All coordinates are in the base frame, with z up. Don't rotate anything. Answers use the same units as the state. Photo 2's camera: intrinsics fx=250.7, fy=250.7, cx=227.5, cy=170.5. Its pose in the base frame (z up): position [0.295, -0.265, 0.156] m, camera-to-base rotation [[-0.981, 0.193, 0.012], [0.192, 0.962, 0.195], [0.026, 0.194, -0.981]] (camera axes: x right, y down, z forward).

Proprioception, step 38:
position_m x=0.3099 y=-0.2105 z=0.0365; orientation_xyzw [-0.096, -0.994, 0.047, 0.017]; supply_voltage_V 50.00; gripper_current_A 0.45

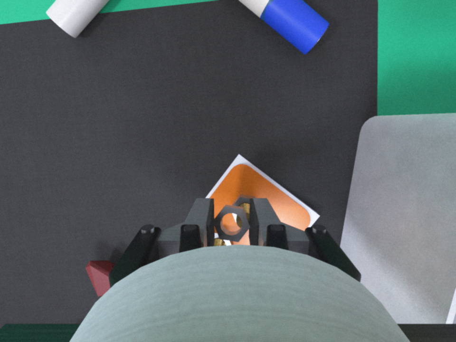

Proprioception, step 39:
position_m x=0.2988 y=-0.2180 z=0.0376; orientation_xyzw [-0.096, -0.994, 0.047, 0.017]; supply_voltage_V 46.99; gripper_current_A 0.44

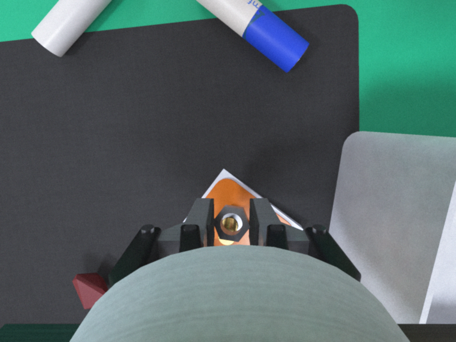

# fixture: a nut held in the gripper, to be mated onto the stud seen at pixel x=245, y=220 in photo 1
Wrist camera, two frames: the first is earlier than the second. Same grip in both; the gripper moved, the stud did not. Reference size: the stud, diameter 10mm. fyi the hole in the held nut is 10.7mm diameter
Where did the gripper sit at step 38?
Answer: x=0.3099 y=-0.2105 z=0.0365
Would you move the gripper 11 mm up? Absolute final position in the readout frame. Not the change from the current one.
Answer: x=0.2988 y=-0.2180 z=0.0486
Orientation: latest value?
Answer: [-0.096, -0.994, 0.047, 0.017]
